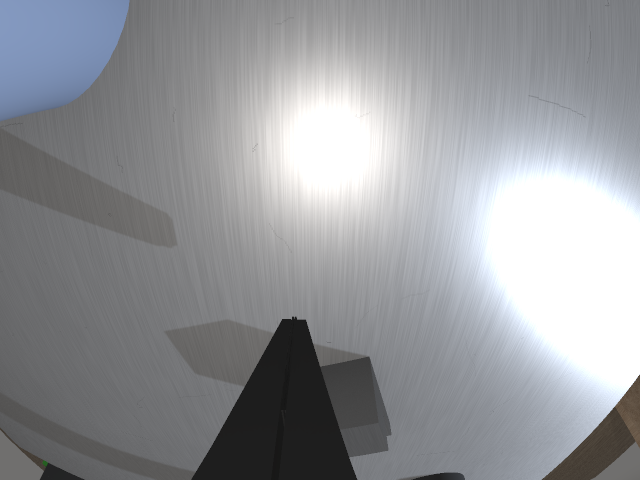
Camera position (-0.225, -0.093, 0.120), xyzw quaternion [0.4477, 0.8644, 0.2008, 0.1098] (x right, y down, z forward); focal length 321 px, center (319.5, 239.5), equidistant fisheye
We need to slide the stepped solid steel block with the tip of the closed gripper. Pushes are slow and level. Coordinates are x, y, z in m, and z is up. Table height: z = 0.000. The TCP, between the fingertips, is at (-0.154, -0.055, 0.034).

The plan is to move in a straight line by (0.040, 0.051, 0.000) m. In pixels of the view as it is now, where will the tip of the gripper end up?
(340, 420)

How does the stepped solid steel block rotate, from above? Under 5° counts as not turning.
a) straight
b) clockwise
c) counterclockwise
a
